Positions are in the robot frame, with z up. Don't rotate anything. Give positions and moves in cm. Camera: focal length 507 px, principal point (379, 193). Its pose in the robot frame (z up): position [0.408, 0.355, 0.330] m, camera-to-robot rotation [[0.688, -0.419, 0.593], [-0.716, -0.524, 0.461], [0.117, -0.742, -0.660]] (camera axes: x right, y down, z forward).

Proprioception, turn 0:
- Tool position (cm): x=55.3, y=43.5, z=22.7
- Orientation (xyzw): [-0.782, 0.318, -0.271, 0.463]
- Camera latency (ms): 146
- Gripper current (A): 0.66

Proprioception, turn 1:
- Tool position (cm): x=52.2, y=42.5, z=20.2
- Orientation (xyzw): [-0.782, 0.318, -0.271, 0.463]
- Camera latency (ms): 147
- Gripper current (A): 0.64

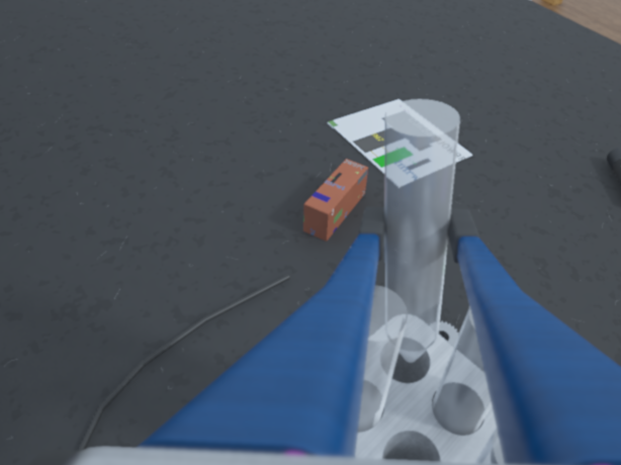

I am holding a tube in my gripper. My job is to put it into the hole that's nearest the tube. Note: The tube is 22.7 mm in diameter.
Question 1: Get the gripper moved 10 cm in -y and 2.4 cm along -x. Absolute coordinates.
x=49.8, y=32.5, z=20.2

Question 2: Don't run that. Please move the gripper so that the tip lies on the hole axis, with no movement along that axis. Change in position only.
x=0.2, y=0.3, z=0.0
